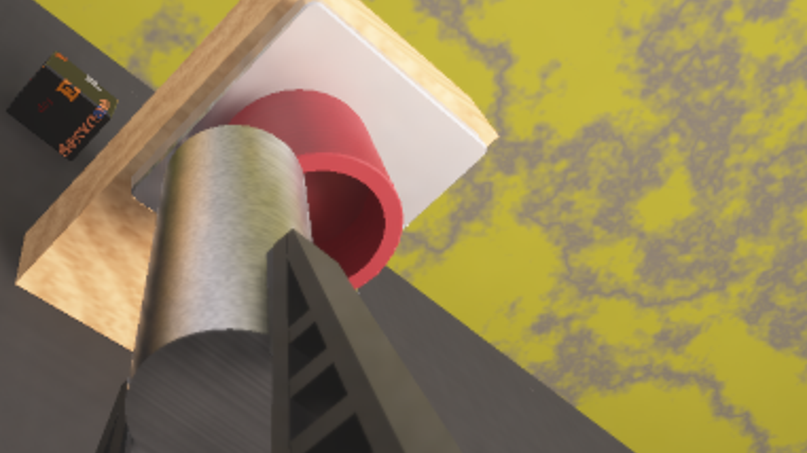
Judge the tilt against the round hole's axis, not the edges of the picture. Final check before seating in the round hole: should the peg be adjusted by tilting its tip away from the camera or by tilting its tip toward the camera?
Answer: It should be adjusted by tilting its tip 4° toward the camera.
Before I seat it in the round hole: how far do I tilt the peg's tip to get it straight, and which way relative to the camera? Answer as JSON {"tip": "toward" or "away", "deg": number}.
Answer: {"tip": "toward", "deg": 4}
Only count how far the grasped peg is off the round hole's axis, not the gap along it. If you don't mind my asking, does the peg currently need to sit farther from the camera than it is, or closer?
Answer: farther
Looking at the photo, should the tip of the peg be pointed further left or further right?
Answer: It should be pointed further left.
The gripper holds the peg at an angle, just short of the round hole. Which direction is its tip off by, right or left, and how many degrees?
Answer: Right, 5 degrees
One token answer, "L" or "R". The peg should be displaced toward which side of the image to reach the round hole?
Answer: R
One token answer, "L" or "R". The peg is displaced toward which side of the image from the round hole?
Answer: L
